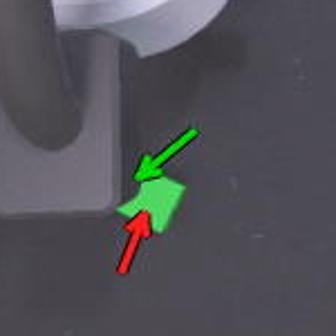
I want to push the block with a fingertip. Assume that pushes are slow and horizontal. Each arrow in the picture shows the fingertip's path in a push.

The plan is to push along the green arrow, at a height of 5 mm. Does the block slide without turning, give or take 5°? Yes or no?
No
